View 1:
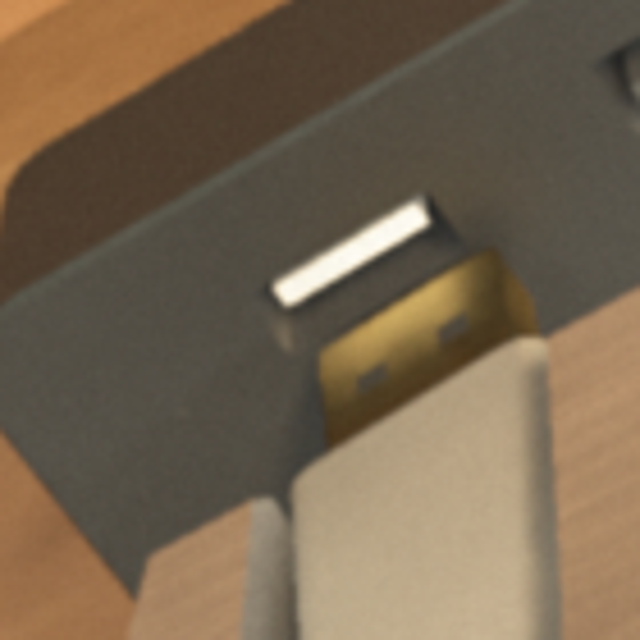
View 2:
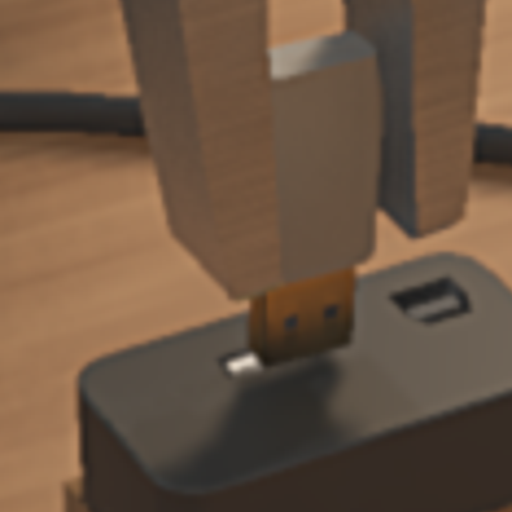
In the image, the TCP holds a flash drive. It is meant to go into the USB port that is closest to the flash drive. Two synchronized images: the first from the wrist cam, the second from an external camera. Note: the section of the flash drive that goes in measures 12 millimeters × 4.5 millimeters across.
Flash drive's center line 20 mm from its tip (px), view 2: (306, 202)
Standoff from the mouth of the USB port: 2.3 mm
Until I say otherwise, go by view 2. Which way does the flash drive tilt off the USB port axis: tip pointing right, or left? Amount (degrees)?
3° left
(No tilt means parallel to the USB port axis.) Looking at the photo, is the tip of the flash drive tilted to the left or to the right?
To the left.
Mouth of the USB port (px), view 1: (359, 274)
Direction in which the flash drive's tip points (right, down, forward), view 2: [-0.03, 0.80, 0.60]
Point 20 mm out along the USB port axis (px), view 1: (364, 494)
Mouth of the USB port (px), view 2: (269, 354)
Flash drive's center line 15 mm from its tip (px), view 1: (448, 484)
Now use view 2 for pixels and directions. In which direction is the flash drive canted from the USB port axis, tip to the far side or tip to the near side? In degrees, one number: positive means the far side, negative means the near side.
-1
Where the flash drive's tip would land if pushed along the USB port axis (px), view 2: (300, 364)
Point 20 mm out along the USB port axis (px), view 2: (267, 211)
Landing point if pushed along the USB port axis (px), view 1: (424, 302)
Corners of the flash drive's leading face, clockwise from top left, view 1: (316, 352), (493, 242), (533, 299), (358, 408)
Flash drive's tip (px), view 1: (425, 325)
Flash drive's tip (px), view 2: (299, 348)
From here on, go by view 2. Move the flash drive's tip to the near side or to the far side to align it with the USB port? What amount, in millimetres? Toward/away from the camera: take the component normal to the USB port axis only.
2.3 mm to the far side
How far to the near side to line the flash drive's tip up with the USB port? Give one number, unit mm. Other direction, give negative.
-2.3
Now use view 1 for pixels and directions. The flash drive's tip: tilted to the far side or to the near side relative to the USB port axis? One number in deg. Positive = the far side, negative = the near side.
2
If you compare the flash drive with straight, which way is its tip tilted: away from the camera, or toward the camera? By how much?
Away from the camera, 2 degrees
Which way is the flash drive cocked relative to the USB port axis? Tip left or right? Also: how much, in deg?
3° left
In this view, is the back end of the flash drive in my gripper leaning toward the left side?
No
